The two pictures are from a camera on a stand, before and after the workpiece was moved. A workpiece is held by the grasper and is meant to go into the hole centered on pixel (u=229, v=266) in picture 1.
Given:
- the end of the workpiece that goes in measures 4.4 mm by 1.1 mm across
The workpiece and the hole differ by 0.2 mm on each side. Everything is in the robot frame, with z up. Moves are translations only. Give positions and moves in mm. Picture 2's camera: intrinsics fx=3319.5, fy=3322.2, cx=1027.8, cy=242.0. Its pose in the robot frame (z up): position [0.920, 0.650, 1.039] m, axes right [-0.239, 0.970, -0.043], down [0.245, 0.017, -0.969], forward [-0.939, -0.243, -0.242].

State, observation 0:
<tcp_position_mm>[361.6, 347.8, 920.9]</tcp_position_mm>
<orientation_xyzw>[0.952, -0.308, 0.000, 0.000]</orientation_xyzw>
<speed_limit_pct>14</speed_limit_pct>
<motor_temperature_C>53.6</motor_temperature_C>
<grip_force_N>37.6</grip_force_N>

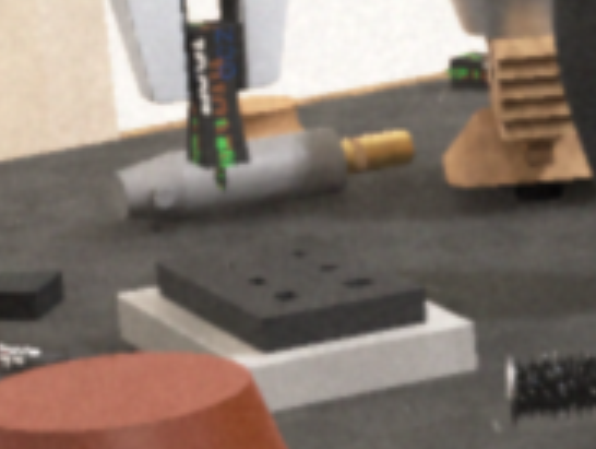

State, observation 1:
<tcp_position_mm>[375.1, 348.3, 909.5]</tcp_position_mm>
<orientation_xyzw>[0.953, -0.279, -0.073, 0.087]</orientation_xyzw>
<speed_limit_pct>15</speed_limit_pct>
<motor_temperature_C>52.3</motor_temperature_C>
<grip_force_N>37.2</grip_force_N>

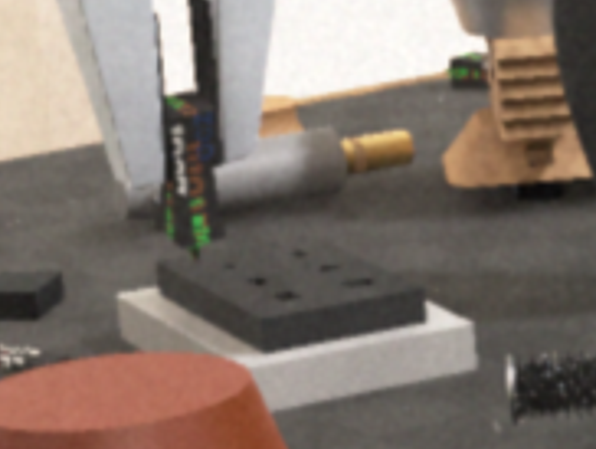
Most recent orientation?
[0.953, -0.279, -0.073, 0.087]
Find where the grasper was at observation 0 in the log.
[361.6, 347.8, 920.9]
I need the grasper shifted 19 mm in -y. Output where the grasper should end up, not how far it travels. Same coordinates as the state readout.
[375.1, 329.3, 909.5]
